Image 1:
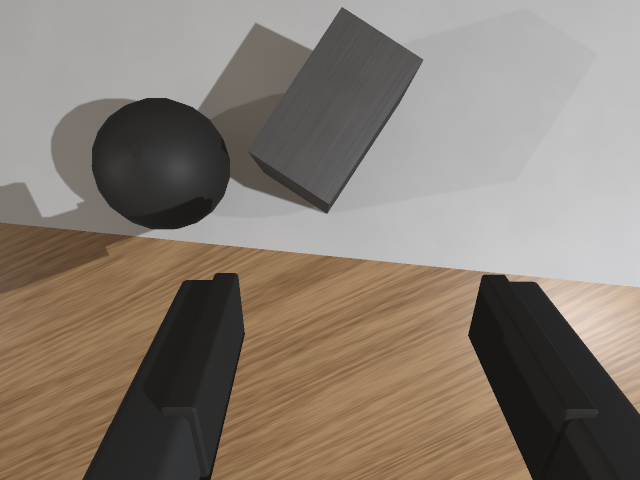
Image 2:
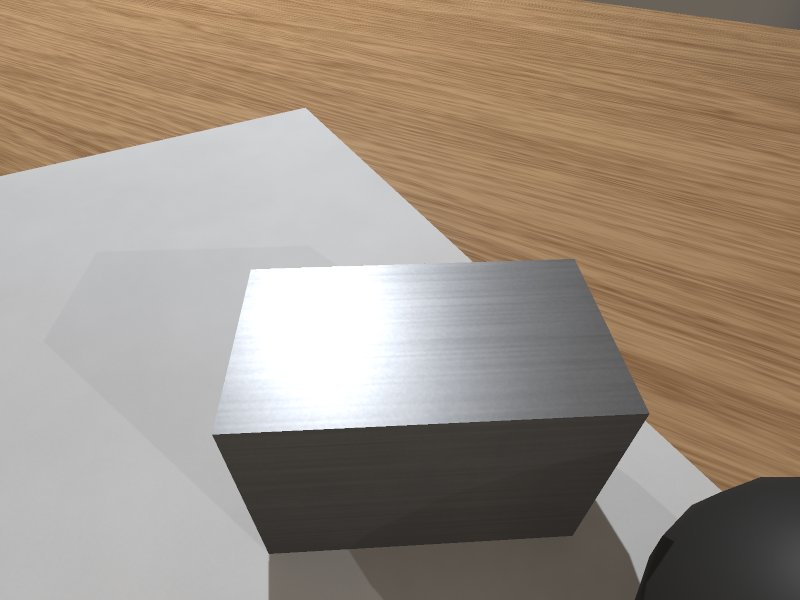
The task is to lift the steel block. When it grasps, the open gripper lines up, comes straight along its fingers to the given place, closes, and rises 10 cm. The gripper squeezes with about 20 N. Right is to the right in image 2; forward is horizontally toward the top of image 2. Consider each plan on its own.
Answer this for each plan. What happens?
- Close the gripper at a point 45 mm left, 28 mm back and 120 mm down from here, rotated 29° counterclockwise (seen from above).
It slips out as the fingers close.
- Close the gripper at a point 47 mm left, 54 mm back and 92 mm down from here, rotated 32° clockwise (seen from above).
The fingers miss it, and close on air.
